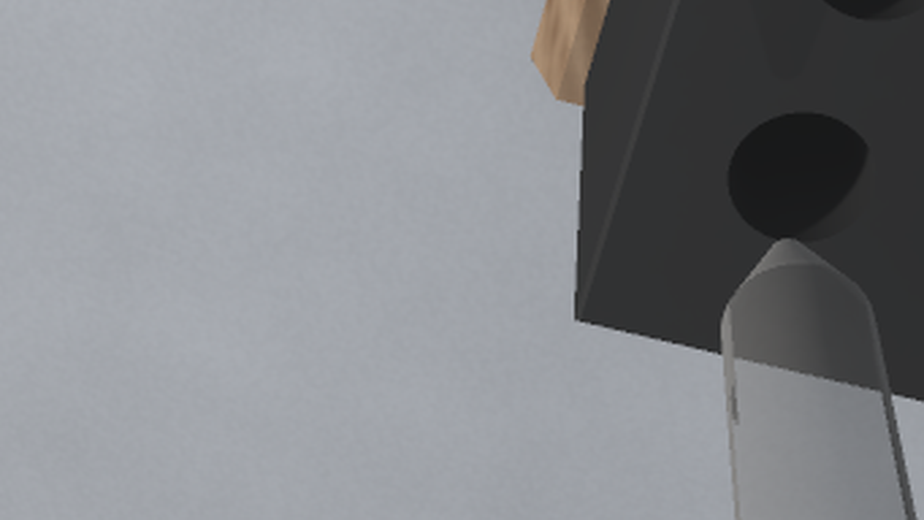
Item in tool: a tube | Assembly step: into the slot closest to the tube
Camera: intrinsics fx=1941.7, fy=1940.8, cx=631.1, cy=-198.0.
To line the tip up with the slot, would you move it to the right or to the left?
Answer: Right

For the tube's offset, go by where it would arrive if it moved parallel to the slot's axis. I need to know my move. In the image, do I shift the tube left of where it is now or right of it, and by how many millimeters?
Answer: Right of it, 1.7 mm

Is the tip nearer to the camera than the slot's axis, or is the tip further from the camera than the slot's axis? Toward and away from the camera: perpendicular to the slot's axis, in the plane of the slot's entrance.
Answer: Further

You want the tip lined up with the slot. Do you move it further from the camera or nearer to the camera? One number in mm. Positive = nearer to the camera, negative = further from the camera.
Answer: +1.2

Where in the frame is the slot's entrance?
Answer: (801, 178)

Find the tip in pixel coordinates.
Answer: (787, 254)

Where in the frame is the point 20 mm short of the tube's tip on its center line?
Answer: (815, 453)

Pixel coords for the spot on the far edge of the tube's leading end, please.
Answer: (790, 270)

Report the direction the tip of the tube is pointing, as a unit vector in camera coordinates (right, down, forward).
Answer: [0.00, -0.32, 0.95]

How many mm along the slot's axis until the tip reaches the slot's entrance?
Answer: 7.1 mm

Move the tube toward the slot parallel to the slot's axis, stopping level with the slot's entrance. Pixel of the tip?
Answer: (779, 197)
